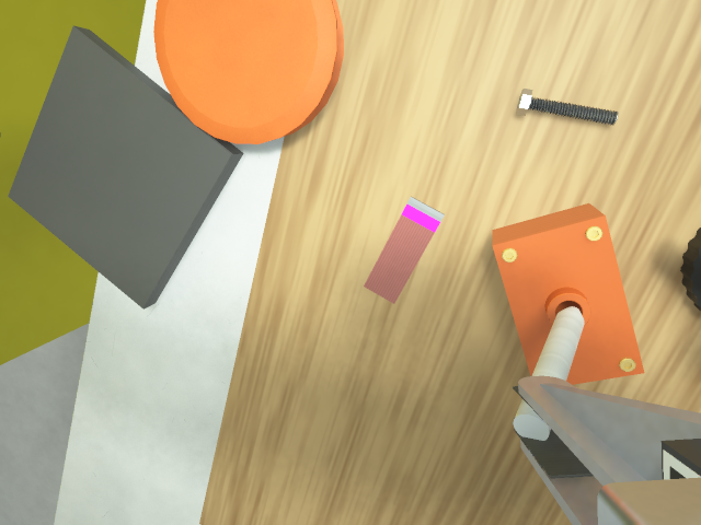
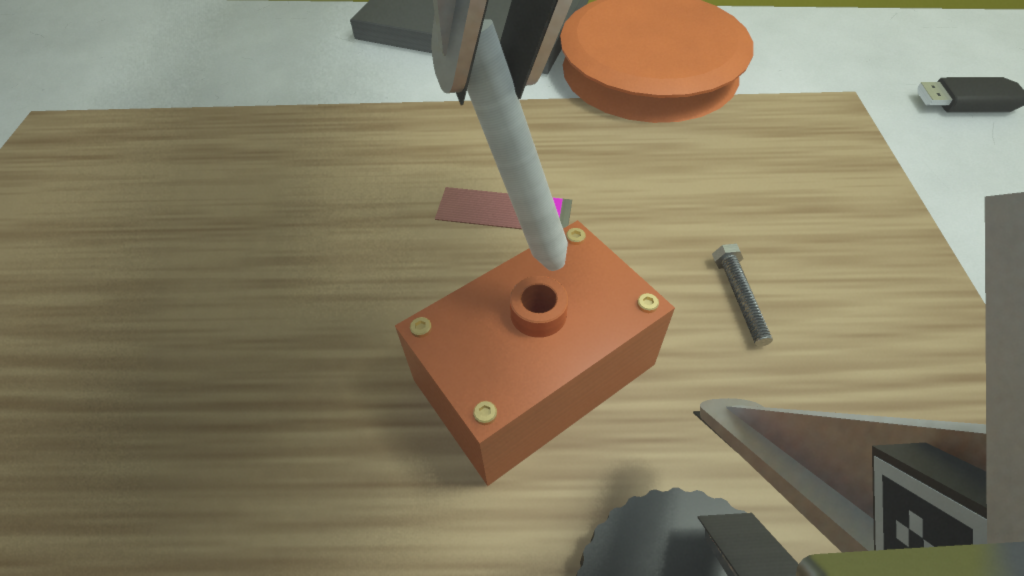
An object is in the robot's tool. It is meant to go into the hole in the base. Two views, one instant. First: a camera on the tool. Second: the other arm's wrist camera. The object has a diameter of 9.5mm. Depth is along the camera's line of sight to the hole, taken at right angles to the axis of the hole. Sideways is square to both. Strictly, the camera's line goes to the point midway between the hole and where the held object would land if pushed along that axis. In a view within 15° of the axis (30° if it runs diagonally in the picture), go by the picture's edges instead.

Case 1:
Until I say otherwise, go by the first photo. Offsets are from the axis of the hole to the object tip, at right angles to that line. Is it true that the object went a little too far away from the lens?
No

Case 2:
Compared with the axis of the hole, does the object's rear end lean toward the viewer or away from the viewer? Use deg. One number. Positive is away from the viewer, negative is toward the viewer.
5

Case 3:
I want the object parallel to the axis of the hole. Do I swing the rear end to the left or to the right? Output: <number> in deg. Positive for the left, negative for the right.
-21

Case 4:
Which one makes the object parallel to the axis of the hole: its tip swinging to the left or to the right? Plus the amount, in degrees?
left, 21°

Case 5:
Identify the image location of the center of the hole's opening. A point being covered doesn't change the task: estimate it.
[569, 312]

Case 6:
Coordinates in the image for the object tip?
[573, 312]

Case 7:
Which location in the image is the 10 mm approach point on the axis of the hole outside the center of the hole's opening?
[572, 322]

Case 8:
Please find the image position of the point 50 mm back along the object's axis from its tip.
[540, 401]

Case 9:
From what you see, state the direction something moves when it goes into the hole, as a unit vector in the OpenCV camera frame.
[0.26, -0.26, 0.93]

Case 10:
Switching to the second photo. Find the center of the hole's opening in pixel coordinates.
[538, 297]

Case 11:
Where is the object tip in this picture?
[555, 264]

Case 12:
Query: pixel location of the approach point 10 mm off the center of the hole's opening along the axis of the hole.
[539, 275]

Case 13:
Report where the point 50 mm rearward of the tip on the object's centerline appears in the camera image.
[489, 83]

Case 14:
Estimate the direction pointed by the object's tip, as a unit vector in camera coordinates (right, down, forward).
[0.32, 0.72, 0.62]

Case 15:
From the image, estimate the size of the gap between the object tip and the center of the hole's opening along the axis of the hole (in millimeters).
12.0 mm

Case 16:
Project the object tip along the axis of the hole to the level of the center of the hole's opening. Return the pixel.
[554, 291]

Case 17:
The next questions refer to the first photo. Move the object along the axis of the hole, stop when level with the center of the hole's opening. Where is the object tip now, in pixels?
[568, 301]
